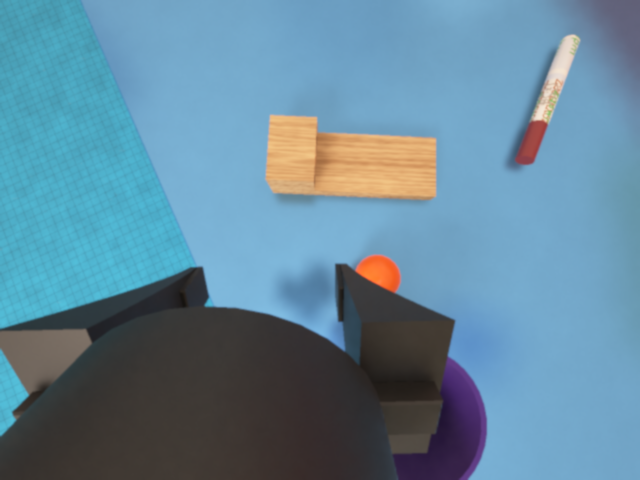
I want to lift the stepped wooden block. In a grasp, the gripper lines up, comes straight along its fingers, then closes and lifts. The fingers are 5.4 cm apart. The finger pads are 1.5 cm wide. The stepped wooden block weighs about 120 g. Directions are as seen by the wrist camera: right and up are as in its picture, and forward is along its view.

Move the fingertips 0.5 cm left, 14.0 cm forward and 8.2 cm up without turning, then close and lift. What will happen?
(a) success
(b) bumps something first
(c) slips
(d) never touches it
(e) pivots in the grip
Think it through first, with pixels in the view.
Open fingertips: (262, 169) and (321, 168)
Their height above the table: 2.6 cm
Way in: clear.
The fingers overlap it by 2.2 cm from their tips.
Width at the pads: 4.2 cm
Once gripped, the pads press on it head-on.
Weight: about 120 g
Center of mass: (334, 162)
The pads can hold that.
Answer: a
